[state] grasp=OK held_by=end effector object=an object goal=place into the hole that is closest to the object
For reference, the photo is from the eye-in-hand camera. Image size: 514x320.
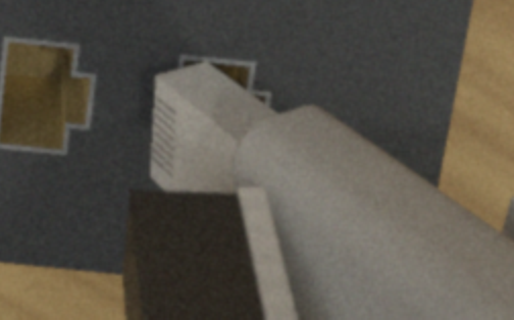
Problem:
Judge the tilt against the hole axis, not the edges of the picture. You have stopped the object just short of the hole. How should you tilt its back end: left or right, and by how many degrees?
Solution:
Left, 28°
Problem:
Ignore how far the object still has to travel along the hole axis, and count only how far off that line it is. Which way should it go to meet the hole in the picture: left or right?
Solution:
Right
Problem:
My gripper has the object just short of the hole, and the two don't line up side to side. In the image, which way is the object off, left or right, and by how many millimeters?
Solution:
Left, 3.5 mm
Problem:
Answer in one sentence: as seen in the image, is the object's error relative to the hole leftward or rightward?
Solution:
Its error is leftward.
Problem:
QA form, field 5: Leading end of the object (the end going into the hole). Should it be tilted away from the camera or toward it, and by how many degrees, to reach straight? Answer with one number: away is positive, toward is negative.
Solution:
10°
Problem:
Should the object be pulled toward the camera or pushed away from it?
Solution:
pushed
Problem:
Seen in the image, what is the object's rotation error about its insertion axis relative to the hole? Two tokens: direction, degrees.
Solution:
anticlockwise 4
